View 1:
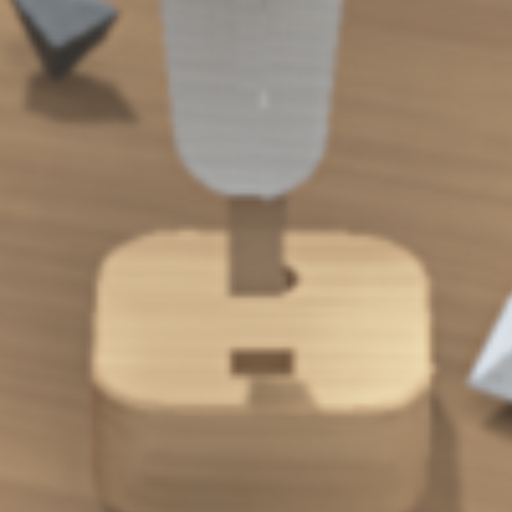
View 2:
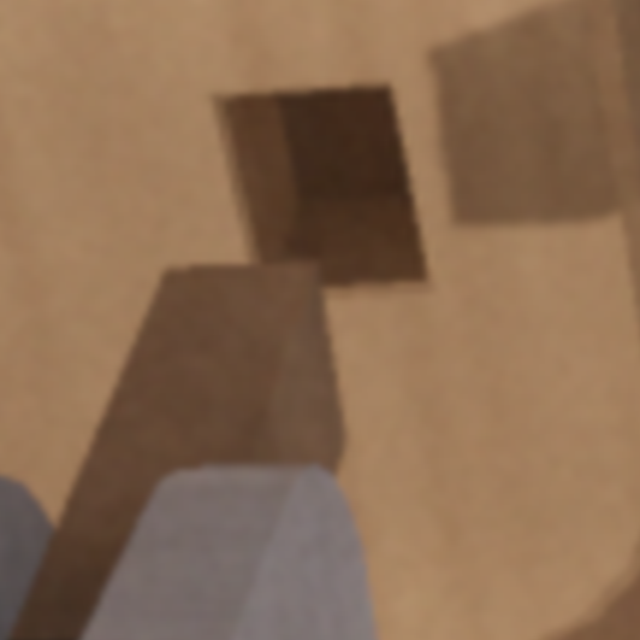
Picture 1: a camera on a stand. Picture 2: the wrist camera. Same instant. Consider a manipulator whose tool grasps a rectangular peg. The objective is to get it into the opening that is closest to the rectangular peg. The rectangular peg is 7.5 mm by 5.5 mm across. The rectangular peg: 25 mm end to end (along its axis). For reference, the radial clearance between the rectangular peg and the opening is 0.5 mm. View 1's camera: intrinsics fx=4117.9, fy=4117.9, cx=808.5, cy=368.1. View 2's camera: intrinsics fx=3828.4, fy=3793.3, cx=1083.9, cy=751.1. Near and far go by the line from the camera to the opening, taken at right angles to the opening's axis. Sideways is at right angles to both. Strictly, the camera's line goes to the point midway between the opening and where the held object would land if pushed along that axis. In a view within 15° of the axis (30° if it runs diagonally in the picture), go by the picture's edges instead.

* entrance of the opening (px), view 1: [262, 361]
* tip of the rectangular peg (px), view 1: [255, 286]
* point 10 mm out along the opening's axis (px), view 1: [263, 298]
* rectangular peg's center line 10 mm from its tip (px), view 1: [256, 222]
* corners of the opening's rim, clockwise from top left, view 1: [231, 348], [293, 349], [293, 374], [230, 373]
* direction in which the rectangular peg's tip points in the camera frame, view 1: [-0.08, 0.85, 0.52]
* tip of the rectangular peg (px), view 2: [257, 355]
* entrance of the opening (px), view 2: [326, 193]
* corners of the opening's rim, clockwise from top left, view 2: [220, 100], [390, 87], [429, 284], [264, 296]
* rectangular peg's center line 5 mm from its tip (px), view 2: [233, 421]
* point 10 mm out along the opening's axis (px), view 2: [283, 311]
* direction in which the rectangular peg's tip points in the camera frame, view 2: [-0.01, -0.56, 0.83]
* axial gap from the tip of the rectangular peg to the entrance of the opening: 11.4 mm
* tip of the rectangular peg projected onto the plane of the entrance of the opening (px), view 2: [308, 217]
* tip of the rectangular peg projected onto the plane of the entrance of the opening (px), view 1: [255, 357]
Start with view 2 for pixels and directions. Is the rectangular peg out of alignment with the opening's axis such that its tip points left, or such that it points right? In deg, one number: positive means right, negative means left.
0.0
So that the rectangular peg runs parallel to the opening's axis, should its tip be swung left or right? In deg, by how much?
0.0°
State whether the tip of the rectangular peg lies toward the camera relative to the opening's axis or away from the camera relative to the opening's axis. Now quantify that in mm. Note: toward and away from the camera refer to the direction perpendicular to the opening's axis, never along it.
away, 1.3 mm
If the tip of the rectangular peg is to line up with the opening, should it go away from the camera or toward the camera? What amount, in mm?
toward, 1.3 mm
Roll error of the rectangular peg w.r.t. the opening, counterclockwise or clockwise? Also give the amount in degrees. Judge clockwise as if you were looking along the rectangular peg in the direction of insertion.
clockwise, 2.8°
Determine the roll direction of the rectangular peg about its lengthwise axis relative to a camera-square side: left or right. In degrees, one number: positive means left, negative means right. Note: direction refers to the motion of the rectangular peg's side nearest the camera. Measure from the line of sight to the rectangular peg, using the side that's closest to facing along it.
25.5
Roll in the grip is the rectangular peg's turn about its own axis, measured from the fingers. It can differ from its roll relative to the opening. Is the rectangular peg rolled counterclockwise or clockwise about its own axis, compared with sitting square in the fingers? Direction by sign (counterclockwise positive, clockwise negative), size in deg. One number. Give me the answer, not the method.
0.0
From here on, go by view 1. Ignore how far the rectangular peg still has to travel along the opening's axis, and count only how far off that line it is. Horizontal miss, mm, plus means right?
-1.0 mm
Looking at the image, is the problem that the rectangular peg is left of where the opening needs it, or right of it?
It's left of it.
